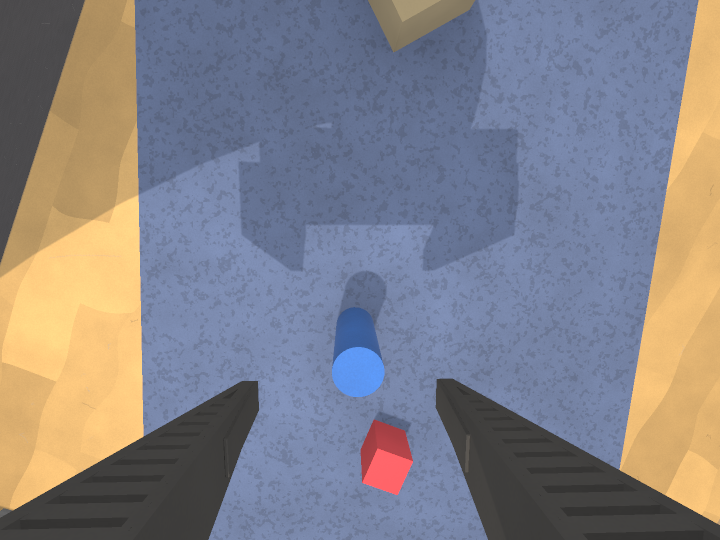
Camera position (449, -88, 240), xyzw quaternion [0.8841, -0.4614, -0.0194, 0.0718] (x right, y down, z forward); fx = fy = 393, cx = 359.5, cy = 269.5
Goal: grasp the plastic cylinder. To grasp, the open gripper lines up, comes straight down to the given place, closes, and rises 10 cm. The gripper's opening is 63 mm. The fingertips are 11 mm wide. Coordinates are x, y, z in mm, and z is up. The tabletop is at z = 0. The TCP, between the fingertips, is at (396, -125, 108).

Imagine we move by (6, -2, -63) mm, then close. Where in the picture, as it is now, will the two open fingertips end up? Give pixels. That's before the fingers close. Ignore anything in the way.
(296, 332) and (418, 331)

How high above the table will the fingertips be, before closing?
45 mm

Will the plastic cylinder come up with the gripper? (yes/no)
yes

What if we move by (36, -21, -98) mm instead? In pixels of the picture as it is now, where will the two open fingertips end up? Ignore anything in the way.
(358, 290) and (462, 289)

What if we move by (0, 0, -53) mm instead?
(282, 345) and (411, 344)

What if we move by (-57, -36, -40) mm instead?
(275, 488) and (406, 486)

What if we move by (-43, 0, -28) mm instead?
(218, 443) and (363, 440)
